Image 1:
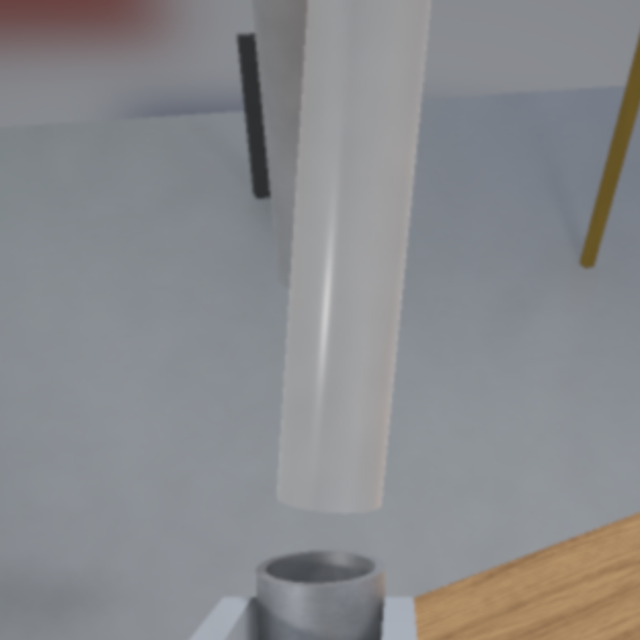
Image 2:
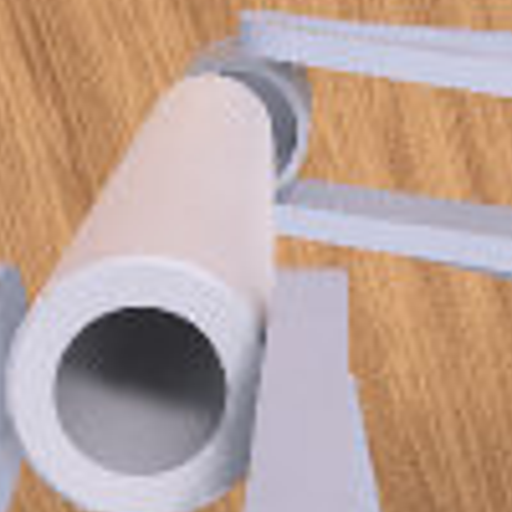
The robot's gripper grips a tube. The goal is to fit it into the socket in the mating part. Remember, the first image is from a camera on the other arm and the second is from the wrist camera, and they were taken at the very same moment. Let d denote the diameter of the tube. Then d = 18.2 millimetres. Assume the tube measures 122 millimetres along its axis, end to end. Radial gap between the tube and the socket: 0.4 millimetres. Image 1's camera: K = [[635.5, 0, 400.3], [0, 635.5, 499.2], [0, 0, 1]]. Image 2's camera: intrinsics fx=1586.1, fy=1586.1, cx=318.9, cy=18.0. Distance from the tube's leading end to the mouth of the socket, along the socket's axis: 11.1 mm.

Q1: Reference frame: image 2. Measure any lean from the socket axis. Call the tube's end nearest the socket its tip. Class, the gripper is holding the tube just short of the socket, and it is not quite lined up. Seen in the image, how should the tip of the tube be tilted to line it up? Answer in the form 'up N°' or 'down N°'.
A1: up 5°
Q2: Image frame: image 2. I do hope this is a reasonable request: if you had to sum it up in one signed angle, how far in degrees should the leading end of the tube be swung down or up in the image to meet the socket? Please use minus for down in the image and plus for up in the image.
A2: +5°
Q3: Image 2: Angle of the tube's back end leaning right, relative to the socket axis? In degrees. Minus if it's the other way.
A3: 3
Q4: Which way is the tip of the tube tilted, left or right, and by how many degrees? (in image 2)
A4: Left, 3 degrees
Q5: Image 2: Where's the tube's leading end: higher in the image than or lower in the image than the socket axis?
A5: Higher
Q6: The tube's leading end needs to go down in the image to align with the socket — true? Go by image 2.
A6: Yes
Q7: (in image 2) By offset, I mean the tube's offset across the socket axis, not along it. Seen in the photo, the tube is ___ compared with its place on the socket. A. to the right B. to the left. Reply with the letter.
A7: B
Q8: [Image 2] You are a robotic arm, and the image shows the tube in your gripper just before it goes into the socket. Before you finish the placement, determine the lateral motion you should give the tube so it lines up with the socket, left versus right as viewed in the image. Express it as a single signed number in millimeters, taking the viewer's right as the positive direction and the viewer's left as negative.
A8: +2.8 mm
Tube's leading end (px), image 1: (329, 500)
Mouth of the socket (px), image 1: (321, 566)
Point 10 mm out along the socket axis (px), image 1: (320, 510)
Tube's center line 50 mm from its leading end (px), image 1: (354, 193)
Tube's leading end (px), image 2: (209, 137)
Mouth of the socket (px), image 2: (234, 132)
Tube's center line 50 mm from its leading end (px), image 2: (192, 199)
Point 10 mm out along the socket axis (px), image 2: (229, 147)
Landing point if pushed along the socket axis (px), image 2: (215, 120)
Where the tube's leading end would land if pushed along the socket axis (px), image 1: (330, 561)
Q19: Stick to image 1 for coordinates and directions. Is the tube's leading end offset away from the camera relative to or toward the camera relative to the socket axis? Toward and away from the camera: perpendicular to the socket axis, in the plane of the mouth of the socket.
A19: Away
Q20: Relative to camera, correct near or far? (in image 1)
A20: Near
